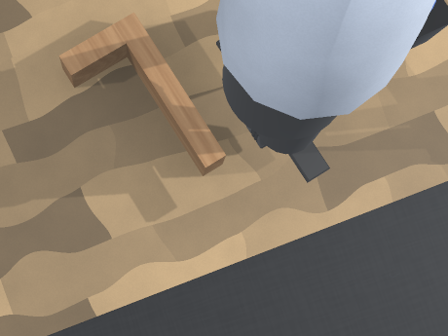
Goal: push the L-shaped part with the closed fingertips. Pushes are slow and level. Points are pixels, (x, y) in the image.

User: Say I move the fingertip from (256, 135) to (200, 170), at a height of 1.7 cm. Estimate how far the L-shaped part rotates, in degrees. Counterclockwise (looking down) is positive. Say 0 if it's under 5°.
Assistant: -13
